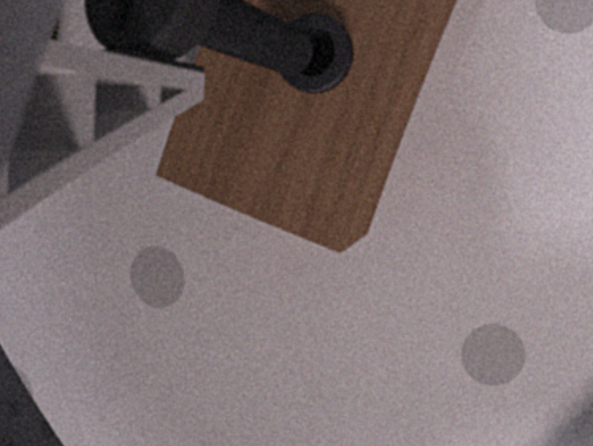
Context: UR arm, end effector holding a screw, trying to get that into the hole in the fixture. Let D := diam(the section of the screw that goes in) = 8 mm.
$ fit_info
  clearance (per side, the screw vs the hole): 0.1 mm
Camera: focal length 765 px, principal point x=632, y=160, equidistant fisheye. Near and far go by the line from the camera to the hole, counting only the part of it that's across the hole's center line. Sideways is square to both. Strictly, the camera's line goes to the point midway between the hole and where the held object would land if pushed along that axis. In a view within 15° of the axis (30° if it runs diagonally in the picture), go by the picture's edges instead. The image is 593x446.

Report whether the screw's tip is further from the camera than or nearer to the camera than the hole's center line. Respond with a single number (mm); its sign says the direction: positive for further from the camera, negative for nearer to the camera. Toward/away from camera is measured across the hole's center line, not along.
2.4
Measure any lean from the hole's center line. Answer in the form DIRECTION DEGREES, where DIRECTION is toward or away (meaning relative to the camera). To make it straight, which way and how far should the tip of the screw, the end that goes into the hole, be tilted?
away 7
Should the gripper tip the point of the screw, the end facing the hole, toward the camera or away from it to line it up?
Away from it
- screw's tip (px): x=291, y=51
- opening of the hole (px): x=311, y=51
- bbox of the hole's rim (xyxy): [288, 27, 335, 76]
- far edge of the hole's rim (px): x=291, y=40
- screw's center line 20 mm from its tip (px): x=240, y=29
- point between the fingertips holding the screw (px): x=184, y=4
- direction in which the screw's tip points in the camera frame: [-0.06, 0.02, 1.00]
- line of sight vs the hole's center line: 15°
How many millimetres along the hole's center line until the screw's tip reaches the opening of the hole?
Unclear from nearly end-on: about 0 to 8 mm. A look from the side would help.
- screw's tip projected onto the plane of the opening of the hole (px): x=295, y=53
